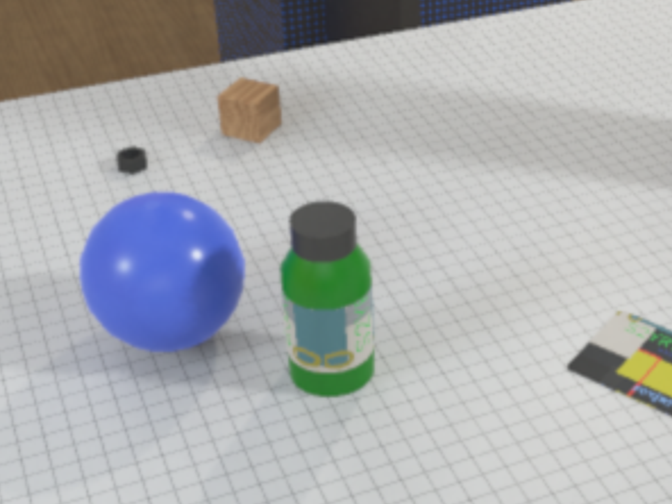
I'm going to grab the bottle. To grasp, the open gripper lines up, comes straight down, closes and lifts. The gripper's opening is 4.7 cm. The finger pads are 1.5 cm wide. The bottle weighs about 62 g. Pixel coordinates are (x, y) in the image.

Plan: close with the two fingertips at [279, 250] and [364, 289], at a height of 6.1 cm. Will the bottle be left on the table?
No
